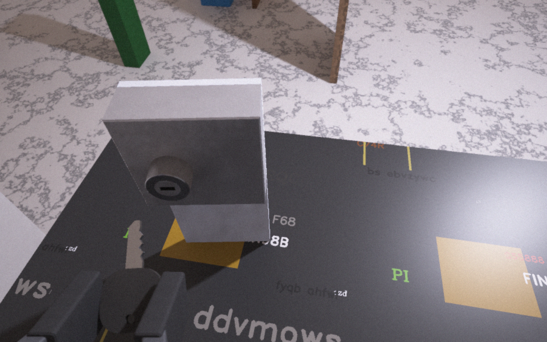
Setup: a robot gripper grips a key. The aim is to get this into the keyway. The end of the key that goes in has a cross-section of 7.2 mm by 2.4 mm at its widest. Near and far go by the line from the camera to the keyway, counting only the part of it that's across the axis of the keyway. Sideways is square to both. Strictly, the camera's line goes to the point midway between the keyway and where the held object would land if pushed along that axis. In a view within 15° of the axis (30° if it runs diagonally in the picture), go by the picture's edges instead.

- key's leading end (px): (138, 220)
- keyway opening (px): (167, 188)
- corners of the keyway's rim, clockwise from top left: (159, 187), (174, 186), (175, 190), (160, 190)
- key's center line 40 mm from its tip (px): (131, 315)
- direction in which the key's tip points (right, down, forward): [-0.06, -0.94, 0.33]
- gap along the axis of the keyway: 23.1 mm
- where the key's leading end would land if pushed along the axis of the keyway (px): (149, 181)
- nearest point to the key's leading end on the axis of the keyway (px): (158, 228)
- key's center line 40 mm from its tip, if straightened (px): (112, 311)
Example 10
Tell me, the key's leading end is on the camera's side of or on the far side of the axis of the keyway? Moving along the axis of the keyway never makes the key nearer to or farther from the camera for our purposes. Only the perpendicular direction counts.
camera's side
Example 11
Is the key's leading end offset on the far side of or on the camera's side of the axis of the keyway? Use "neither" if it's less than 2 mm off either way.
camera's side
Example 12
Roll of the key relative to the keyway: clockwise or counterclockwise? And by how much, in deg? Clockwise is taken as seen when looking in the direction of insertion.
Can't tell exactly from this view: probably between 22.0 degrees clockwise and 6.0 degrees counterclockwise. A closer look or another angle would help.
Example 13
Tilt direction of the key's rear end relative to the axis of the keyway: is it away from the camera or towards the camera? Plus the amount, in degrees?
away, 17.8 degrees
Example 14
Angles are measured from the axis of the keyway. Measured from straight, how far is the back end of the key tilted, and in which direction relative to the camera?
17.8°, away from the camera
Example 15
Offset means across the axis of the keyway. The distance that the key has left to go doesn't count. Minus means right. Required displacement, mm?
-9.4 mm
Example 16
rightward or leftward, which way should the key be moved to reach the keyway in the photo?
rightward
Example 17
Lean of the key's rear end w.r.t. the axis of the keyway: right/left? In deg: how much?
right, 10.4 degrees
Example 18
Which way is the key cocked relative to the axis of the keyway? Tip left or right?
left
